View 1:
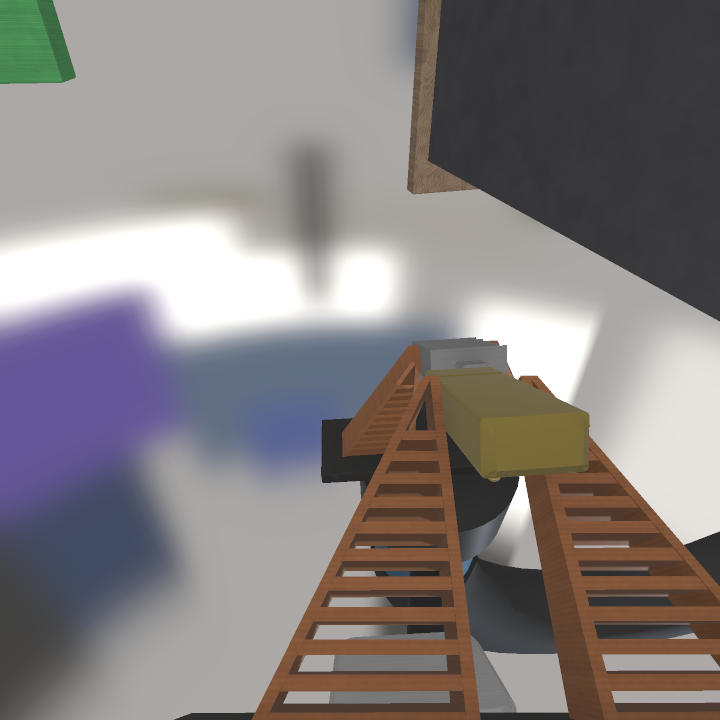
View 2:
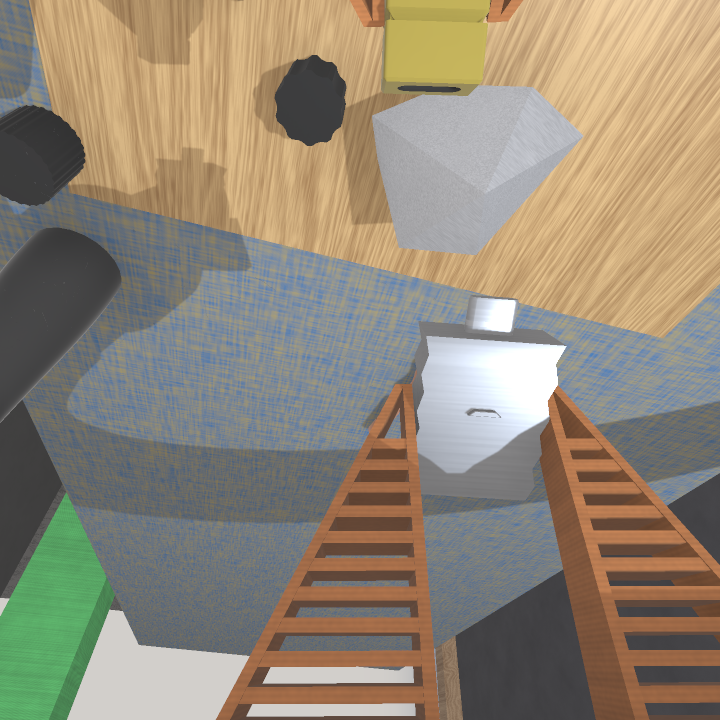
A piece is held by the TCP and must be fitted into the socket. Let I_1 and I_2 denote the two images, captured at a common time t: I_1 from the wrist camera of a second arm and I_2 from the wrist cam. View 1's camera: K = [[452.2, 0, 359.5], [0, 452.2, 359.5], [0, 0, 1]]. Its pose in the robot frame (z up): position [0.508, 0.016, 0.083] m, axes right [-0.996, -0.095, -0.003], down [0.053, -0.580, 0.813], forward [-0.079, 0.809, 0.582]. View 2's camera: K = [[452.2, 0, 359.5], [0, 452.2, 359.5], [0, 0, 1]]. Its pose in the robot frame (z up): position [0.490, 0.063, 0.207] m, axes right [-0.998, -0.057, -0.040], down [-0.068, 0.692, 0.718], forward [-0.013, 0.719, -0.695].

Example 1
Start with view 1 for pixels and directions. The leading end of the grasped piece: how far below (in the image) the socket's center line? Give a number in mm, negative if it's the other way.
0.9
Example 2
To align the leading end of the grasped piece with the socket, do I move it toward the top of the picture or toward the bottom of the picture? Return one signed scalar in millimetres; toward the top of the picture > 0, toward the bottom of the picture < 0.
0.9
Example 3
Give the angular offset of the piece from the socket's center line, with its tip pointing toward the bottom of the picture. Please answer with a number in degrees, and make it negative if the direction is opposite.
0
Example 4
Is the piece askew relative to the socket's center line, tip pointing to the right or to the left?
right
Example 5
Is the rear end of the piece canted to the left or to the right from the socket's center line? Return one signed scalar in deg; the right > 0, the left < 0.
-3
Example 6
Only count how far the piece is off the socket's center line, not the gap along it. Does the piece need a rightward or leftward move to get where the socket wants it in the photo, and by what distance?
Leftward, 11.8 mm
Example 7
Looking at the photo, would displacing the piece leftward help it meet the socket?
Yes
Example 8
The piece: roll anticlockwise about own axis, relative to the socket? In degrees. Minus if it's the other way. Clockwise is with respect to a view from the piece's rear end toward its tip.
0
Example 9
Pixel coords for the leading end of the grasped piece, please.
(476, 367)
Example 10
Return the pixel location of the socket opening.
(458, 386)
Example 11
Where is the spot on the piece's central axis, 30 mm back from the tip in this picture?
(444, 353)
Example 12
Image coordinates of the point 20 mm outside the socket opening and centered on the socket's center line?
(436, 369)
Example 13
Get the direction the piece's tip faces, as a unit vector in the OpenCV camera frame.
[0.09, 0.14, -0.99]
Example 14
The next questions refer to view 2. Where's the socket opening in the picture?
(429, 89)
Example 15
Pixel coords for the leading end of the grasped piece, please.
(494, 297)
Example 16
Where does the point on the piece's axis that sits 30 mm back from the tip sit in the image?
(464, 469)
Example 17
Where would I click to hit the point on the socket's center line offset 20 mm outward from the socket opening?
(419, 241)
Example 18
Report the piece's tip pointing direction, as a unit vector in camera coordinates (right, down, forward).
[0.08, -0.95, -0.32]
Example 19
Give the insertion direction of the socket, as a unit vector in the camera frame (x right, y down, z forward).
[0.03, -0.95, -0.32]
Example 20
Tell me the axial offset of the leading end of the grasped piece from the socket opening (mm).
27.8 mm
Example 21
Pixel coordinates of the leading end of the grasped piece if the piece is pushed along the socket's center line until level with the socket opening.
(519, 88)
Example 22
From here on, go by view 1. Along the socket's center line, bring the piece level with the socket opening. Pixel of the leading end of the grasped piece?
(519, 390)
